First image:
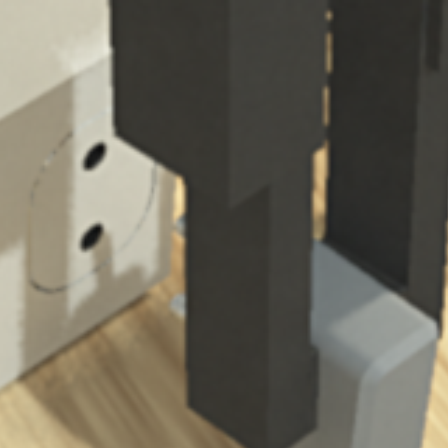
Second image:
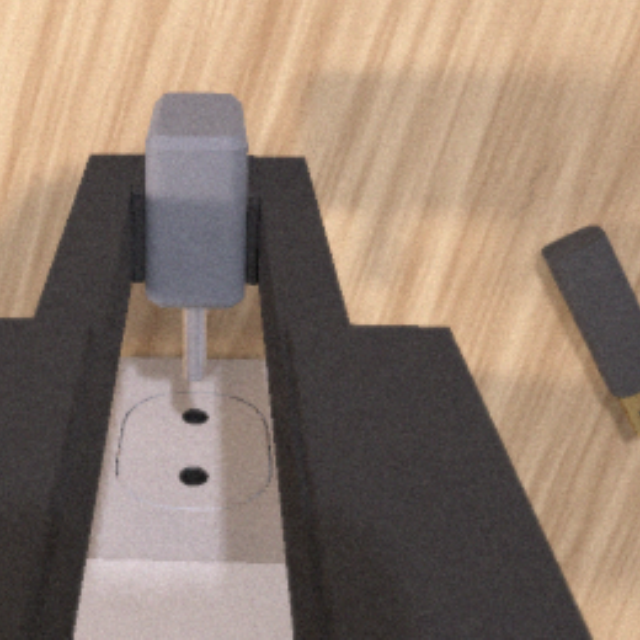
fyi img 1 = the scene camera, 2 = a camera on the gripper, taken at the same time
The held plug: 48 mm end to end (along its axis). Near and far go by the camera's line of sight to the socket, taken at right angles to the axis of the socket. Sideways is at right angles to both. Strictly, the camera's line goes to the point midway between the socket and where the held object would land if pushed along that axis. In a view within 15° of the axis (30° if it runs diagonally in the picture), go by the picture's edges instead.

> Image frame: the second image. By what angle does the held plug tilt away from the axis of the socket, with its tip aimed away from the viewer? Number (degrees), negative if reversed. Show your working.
If it were straight, the held plug would be seen about 61° from end-on
It's seen about 60° from end-on
Its tail end leans 61 - 60 = 1° toward the viewer, so its tip points away from the viewer
Answer: 1
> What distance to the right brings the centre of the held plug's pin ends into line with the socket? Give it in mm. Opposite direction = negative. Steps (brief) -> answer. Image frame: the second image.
Tip at (195, 350), socket at (194, 444)
Gap along the axis ≈ 20.5 mm
Pushed straight in, it lands at (194, 444)
Its miss has a component of 0.0 px to the left
Scale that way ≈ 5.03 px/mm
Offset = 0.0 / 5.03 = 0.0 mm
Answer: 0.0
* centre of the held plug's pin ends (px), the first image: (179, 262)
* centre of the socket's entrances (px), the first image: (93, 197)
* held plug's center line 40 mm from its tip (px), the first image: (361, 397)
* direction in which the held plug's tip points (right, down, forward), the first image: [-0.63, -0.48, 0.60]
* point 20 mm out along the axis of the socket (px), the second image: (195, 352)
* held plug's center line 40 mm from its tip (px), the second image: (197, 152)
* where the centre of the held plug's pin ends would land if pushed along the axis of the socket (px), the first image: (93, 197)
